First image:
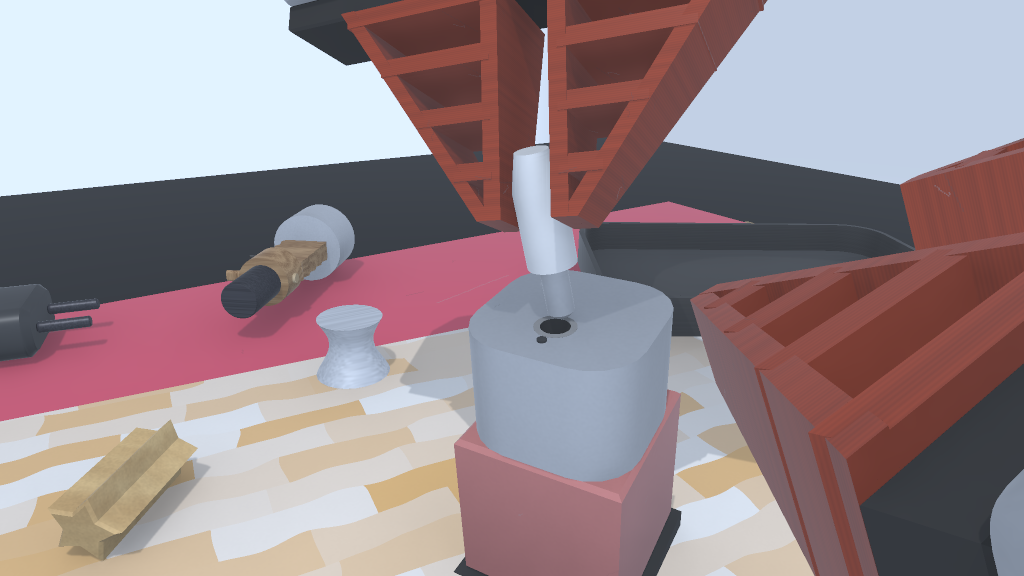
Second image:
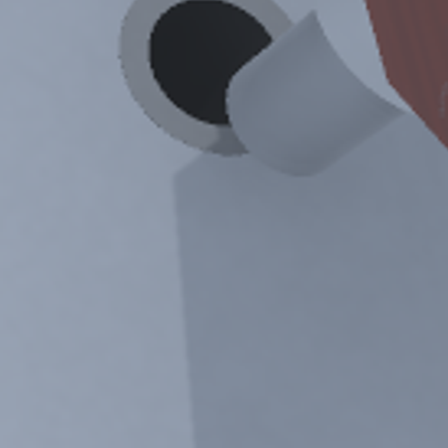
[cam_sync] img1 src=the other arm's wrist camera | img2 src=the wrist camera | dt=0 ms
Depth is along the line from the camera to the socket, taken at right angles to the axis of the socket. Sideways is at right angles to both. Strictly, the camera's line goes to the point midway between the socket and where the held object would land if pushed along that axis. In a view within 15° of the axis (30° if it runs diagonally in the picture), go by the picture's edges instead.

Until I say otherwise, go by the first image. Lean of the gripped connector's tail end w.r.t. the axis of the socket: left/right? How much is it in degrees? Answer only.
9° left
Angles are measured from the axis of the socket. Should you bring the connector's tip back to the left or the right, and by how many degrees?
The left, 9°
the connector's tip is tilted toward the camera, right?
yes
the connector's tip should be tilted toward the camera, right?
no
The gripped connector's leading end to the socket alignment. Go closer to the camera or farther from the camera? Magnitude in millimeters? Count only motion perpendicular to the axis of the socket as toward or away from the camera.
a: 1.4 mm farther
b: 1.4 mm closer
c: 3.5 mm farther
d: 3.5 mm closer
d
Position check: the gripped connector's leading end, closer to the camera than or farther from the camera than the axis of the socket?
farther
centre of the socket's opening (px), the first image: [555, 326]
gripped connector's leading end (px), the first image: [561, 314]
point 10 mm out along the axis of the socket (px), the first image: [554, 280]
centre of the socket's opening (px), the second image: [215, 61]
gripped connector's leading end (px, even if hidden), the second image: [274, 125]
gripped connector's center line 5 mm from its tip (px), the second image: [338, 76]
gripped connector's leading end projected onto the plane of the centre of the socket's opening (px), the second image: [267, 131]
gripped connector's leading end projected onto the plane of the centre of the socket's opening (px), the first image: [562, 317]
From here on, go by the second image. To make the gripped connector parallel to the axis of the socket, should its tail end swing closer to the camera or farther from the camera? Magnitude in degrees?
9° closer
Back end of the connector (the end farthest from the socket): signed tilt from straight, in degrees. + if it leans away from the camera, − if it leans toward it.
9°
